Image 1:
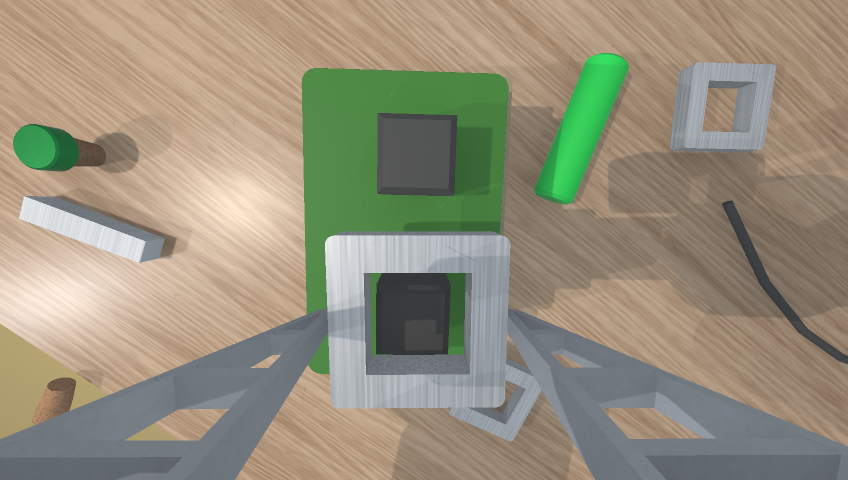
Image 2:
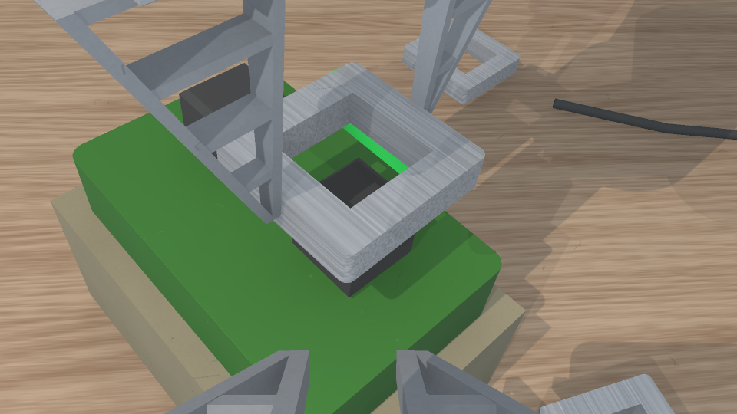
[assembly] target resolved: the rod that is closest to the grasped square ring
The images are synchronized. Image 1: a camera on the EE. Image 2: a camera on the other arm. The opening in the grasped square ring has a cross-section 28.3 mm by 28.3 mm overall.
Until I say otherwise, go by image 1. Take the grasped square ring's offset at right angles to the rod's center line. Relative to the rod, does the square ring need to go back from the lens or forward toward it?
Back from the lens, 5.2 mm.
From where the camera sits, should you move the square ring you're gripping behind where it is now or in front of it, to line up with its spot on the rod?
Behind
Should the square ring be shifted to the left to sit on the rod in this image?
Yes
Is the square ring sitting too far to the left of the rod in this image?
No
